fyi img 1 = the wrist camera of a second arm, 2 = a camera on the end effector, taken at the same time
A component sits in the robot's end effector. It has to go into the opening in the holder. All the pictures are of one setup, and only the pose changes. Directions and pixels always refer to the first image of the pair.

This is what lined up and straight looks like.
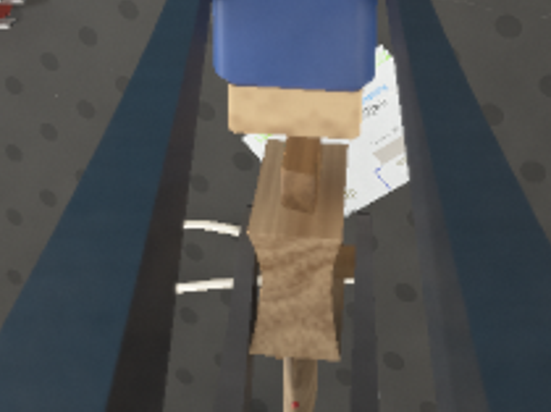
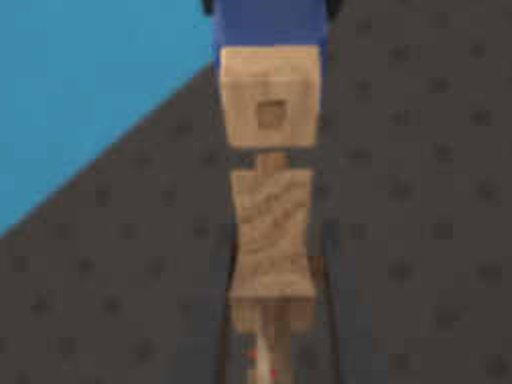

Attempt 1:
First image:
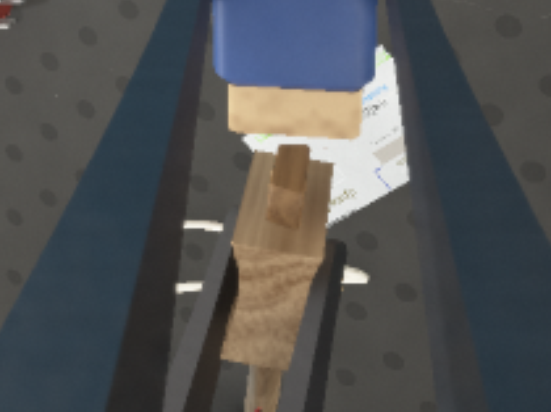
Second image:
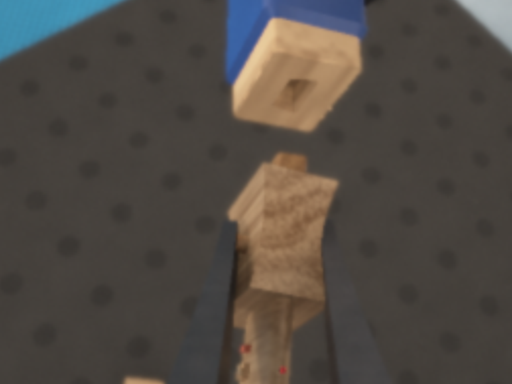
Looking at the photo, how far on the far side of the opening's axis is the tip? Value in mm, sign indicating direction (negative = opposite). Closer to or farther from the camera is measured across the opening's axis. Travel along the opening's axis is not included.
1.8
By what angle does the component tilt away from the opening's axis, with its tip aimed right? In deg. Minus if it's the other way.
6
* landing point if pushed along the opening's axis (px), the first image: (290, 78)
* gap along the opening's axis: 13.7 mm
